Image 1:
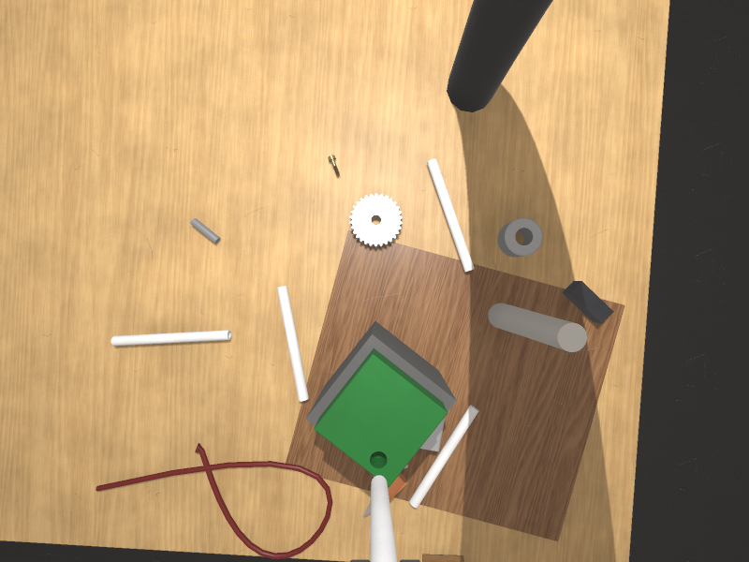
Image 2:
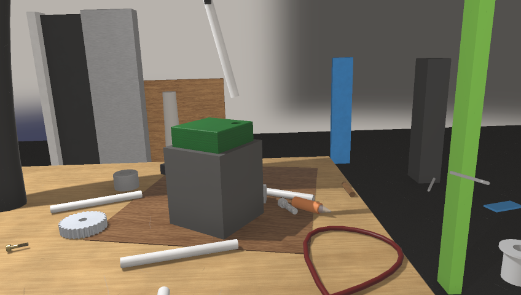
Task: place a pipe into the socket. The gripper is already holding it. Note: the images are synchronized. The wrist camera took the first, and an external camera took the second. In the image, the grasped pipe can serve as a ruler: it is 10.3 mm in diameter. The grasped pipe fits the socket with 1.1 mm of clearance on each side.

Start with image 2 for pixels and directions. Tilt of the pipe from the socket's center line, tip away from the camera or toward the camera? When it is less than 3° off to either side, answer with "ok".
ok

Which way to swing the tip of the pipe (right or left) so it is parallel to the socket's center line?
left
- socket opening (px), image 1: x=378, y=460
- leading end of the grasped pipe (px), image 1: x=379, y=483
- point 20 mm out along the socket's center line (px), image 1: x=377, y=474
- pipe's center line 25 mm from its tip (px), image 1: x=379, y=497
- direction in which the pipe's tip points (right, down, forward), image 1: [-0.03, 0.22, 0.98]
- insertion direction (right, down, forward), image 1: [0.00, -0.02, 1.00]
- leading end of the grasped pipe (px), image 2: x=235, y=96
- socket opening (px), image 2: x=236, y=123
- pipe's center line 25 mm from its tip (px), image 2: x=229, y=75
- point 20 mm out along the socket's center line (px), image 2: x=235, y=106
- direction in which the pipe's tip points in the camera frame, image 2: [0.26, 0.94, 0.23]
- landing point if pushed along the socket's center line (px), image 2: x=236, y=123
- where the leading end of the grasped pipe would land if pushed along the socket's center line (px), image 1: x=379, y=460
